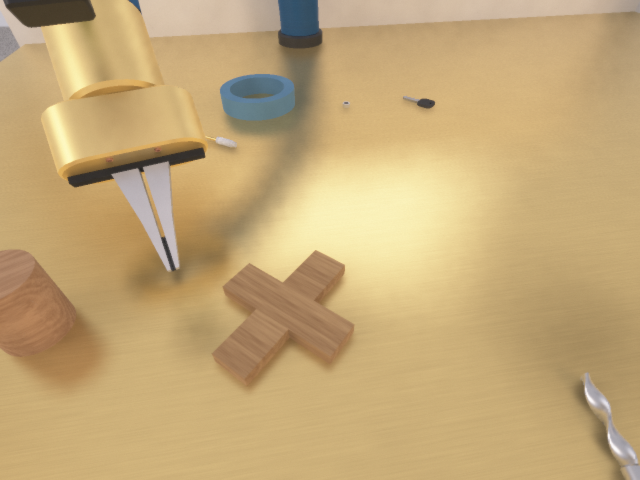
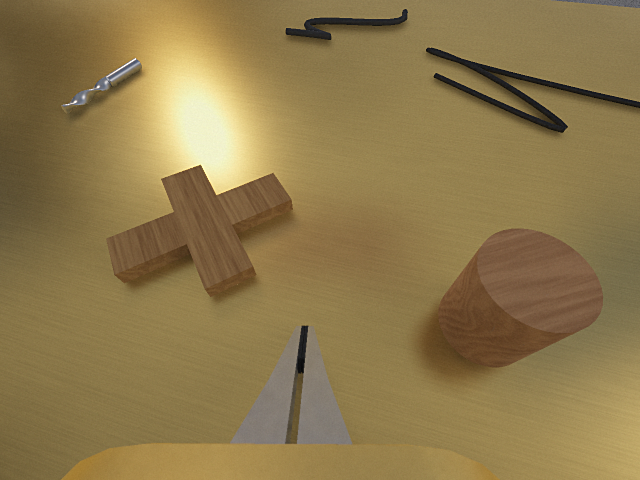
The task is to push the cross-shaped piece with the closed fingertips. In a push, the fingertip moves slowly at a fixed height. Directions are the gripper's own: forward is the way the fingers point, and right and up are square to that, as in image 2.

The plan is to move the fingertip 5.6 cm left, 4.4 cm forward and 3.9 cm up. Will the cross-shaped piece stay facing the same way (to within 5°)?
Yes

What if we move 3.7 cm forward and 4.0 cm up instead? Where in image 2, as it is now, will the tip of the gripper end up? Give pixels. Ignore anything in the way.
(307, 239)
